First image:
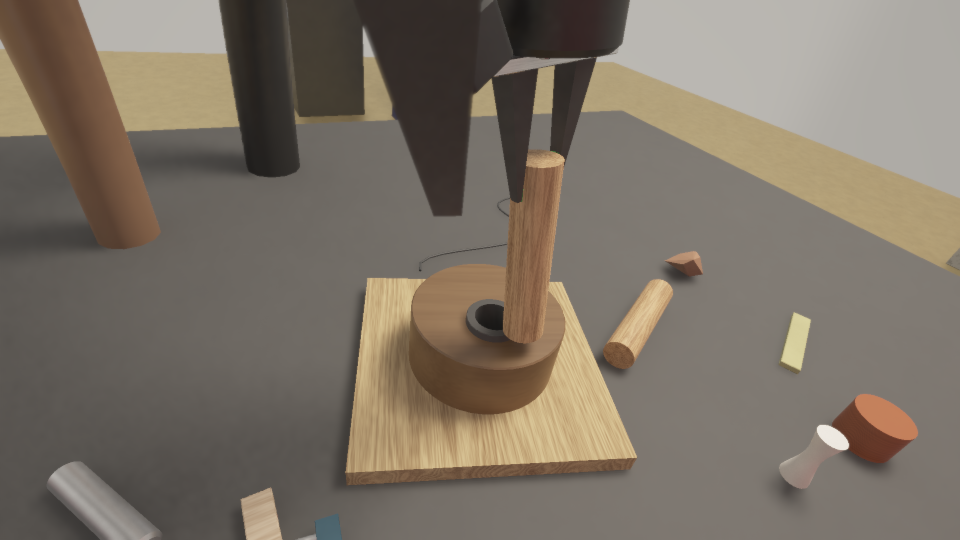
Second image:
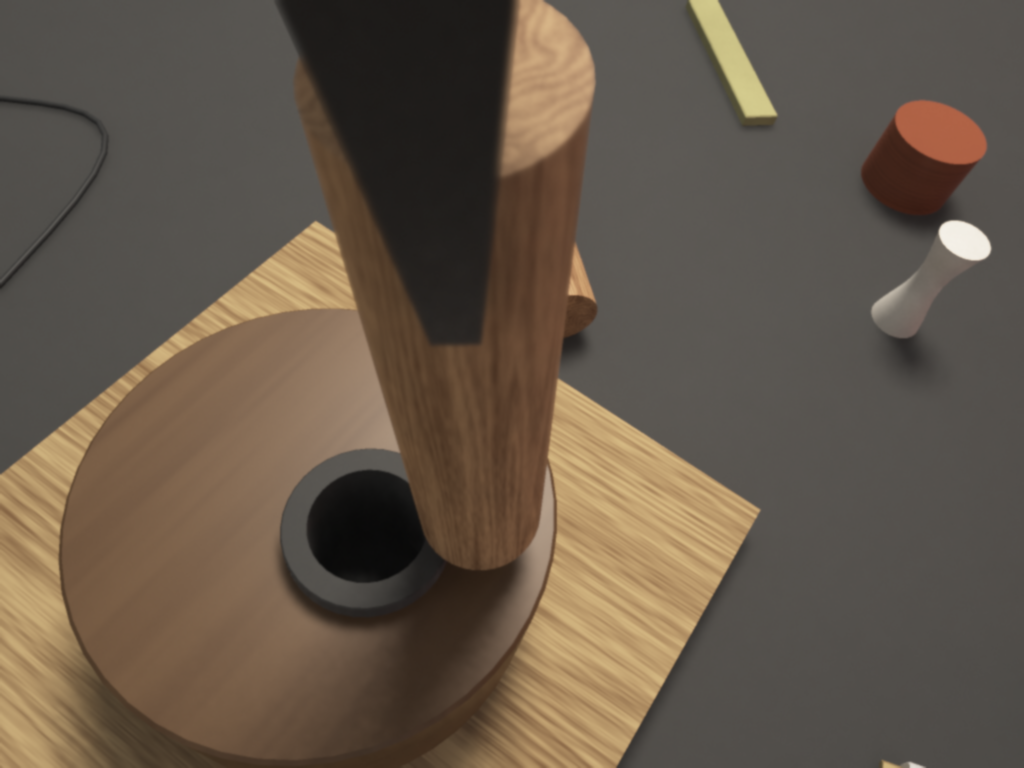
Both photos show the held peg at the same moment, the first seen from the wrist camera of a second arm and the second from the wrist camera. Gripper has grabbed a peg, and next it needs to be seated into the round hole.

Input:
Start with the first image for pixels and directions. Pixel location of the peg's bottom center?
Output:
(522,329)
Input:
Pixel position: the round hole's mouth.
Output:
(493,316)
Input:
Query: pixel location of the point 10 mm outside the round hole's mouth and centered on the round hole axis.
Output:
(496,306)
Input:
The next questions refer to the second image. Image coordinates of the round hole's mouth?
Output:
(367,524)
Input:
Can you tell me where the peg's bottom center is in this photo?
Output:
(480,510)
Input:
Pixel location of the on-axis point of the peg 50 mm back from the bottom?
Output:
(472,412)
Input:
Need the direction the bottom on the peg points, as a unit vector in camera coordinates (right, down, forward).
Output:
[-0.01, 0.48, 0.88]
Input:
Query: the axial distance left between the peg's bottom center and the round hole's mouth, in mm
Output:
7.0 mm
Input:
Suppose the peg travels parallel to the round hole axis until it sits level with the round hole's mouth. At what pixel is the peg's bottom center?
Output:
(478,522)
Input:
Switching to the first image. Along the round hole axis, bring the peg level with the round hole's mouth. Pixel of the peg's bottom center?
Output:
(521,336)
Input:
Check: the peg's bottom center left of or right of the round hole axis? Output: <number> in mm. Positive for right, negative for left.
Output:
21.5
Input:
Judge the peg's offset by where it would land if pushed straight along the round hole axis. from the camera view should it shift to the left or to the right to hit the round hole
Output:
to the left
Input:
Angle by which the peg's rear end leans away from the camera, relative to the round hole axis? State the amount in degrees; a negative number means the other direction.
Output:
1
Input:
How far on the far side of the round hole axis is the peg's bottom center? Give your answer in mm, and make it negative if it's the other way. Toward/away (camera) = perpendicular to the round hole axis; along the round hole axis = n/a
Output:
-13.7
